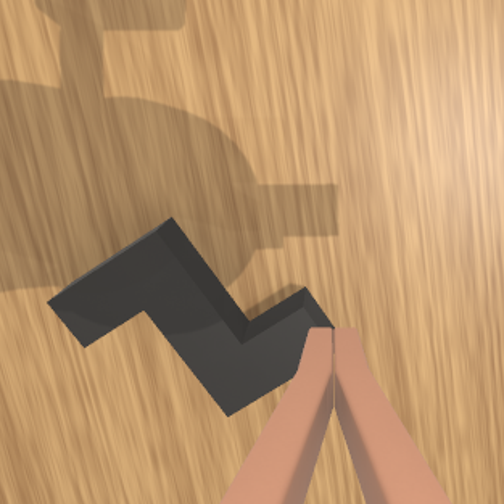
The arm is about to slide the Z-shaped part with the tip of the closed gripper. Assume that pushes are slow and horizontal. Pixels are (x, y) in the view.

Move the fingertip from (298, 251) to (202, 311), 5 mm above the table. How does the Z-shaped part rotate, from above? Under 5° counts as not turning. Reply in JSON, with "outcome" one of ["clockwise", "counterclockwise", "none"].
{"outcome": "none"}
